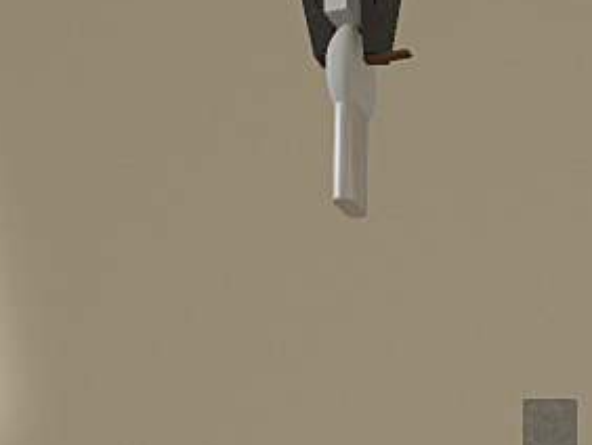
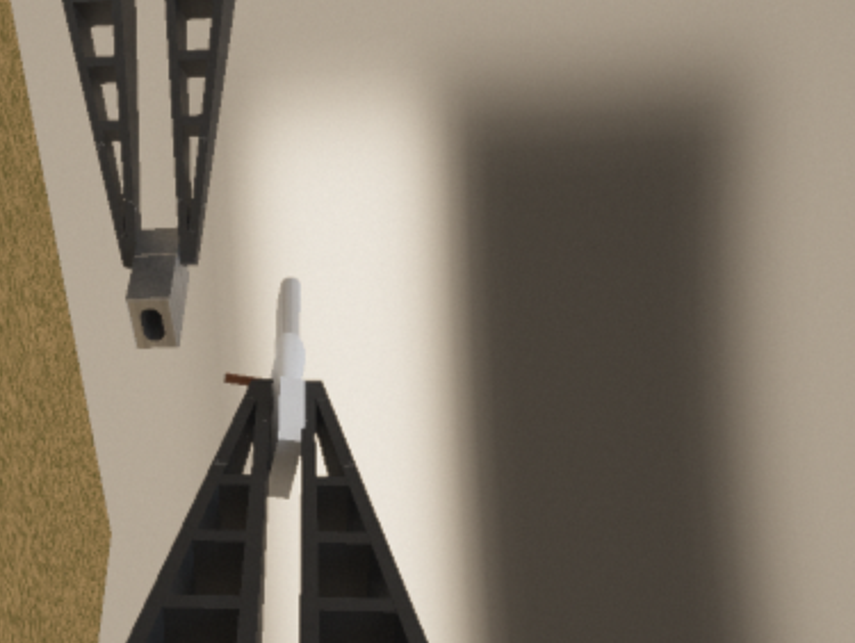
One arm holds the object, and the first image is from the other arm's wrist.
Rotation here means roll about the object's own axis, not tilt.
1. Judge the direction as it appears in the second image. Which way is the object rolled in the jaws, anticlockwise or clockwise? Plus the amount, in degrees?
10° clockwise
